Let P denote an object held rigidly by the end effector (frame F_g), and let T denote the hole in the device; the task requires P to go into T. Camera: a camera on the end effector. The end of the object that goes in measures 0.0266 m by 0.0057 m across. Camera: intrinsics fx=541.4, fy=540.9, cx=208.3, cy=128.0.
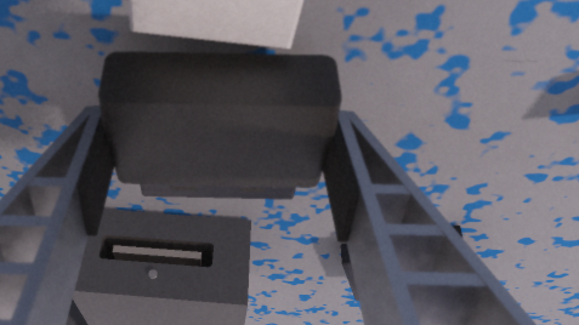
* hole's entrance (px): [156, 250]
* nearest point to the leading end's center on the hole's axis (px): [139, 164]
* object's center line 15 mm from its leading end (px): [218, 134]
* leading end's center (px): [217, 184]
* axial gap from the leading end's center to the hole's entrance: 38 mm

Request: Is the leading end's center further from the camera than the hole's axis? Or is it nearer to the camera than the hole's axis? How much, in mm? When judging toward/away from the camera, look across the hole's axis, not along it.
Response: nearer, 6 mm

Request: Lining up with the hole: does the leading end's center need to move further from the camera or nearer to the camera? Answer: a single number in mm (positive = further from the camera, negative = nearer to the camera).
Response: 6
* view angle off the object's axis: 31°

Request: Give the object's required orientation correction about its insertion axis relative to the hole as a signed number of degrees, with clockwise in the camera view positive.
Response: 3°

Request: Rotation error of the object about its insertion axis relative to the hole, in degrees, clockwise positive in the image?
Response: -3
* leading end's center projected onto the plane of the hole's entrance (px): [216, 267]
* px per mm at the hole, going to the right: 4.2
